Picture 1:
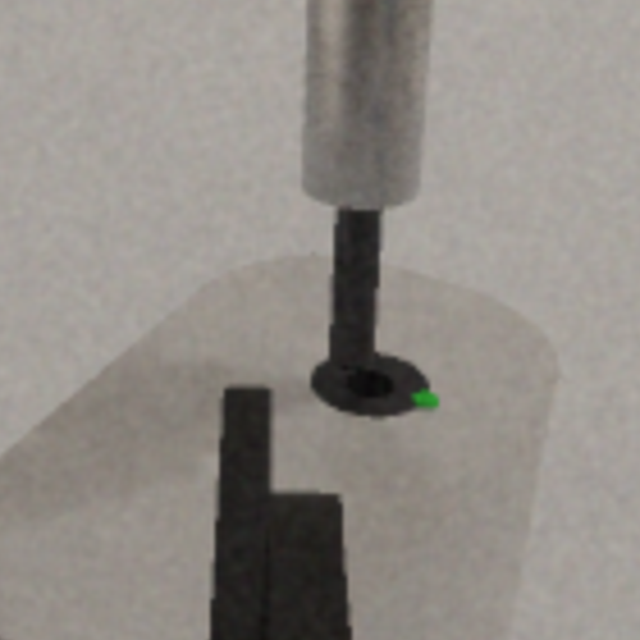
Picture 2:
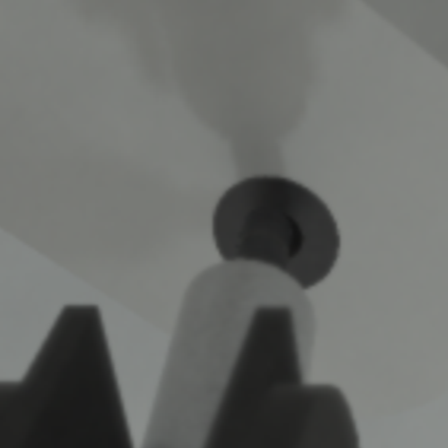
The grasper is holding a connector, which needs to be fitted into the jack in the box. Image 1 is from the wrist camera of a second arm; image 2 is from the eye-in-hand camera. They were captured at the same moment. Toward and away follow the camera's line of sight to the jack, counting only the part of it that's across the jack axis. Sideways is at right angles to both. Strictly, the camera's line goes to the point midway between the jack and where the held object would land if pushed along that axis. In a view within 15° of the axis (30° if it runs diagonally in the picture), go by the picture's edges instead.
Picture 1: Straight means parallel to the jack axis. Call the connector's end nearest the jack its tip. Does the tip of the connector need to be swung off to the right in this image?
No.

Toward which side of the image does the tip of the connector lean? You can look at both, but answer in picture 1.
Right

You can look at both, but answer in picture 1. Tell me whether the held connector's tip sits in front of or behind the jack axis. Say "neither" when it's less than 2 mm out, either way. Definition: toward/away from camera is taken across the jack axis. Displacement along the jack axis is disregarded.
neither

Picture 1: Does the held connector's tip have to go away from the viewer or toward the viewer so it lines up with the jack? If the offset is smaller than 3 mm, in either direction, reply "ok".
ok

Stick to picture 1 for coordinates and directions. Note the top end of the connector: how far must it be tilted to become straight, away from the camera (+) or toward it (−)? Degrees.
-5°

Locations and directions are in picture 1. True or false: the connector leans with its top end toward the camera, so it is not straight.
False
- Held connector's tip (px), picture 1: (351, 363)
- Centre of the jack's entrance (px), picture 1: (370, 384)
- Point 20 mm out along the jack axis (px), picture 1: (395, 140)
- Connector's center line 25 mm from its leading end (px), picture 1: (368, 32)
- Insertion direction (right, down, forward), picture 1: [-0.06, 0.72, 0.69]
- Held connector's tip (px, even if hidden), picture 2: (267, 226)
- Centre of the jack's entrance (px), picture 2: (276, 235)
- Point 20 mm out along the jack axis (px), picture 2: (221, 378)
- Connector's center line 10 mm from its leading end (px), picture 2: (254, 291)
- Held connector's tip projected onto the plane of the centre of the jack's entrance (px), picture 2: (272, 214)
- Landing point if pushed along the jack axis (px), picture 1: (348, 385)
